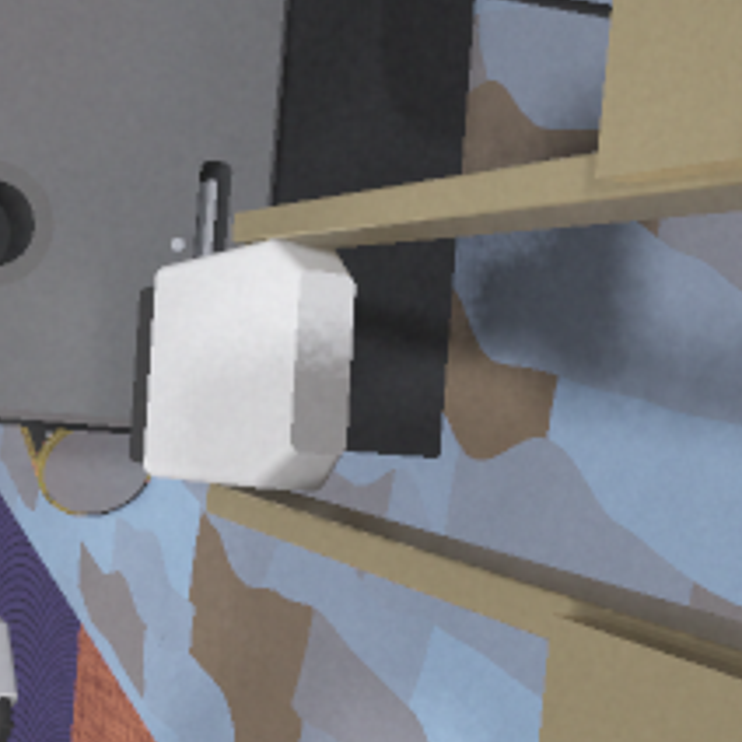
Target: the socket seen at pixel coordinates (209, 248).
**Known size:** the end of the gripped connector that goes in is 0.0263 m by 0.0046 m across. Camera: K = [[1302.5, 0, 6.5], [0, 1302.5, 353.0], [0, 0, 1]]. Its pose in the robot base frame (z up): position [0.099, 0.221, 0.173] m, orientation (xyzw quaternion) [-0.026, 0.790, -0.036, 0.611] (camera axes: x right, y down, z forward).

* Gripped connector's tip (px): (147, 375)
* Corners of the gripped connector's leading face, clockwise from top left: (139, 286), (166, 290), (155, 464), (127, 462)
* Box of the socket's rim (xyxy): [186, 159, 232, 337]
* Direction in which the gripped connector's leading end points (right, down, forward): [-0.32, 0.05, 0.95]
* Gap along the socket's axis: 0.9 mm
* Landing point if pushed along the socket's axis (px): (145, 375)
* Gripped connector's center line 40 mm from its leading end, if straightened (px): (266, 379)
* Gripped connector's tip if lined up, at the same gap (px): (212, 248)

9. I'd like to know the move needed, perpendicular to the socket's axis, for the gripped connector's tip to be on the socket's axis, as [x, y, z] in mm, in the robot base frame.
[0.0, -20.1, -8.7]

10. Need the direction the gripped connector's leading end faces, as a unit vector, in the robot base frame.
[1.00, 0.05, 0.07]

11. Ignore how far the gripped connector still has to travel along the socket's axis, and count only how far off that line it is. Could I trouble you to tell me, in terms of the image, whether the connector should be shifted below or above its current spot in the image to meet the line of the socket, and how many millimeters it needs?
Above, 18.2 mm

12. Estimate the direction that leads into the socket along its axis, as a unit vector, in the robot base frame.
[1.00, 0.00, 0.00]

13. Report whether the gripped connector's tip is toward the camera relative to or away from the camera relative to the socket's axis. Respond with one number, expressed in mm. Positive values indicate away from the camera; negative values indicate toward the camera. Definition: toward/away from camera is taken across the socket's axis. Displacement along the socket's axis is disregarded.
-12.2

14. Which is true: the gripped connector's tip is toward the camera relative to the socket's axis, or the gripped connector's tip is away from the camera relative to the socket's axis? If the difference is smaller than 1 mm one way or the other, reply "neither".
Toward

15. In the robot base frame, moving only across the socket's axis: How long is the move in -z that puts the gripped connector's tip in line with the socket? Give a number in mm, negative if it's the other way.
8.7

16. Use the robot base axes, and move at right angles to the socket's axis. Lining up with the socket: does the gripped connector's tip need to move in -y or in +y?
-y

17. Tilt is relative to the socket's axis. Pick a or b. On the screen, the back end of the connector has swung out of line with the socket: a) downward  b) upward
b

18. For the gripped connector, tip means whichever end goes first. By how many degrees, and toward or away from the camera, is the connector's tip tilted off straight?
4 degrees, toward the camera.

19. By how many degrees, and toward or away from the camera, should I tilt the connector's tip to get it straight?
4 degrees, away from the camera.
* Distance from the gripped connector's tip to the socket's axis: 21.9 mm
